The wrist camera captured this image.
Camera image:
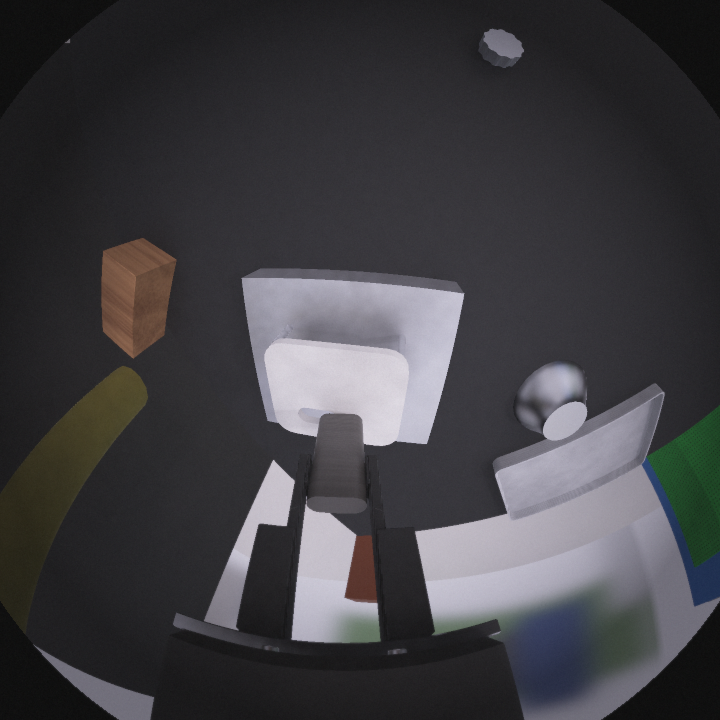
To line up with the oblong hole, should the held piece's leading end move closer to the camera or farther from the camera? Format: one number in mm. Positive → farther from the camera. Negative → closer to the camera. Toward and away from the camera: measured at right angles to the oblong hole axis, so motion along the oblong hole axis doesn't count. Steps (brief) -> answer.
Tip at (341, 421), oblong hole at (318, 417)
Gap along the axis ≈ 2.9 mm
Pushed straight in, it lands at (341, 419)
Its miss has a component of 6.0 px closer to the camera
Scale that way ≈ 1.0 px/mm
Offset = 6.0 / 1.0 = 6.0 mm
Final answer: 6.0

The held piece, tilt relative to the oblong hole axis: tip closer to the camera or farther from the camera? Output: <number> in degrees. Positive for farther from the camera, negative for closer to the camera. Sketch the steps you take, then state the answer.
Tip at (341, 421)
50 mm back along its center line: (337, 478)
If it were straight, that would be at (322, 484)
The difference has a component of 8.4 px closer to the camera
At about 0.94 px/mm, that's 8.4 / 0.94 = 8.9 mm
Its rear end leans asin(8.9 / 50) = 10° that way, so its tip points farther from the camera
Final answer: 10

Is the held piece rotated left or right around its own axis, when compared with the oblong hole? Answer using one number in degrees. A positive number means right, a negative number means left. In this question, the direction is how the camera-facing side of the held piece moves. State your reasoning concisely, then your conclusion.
Across its tip, its midline runs from (319, 421) to (362, 422)
Matched to the oblong hole, that would run from (319, 421) to (362, 422)
So it's rolled about 0°
Final answer: 0

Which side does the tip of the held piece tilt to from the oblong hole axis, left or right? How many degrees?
7° left
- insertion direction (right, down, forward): [0.15, -0.52, 0.84]
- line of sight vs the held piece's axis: 37°
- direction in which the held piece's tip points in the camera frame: [-0.02, -0.41, 0.91]
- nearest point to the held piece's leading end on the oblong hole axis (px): (317, 419)
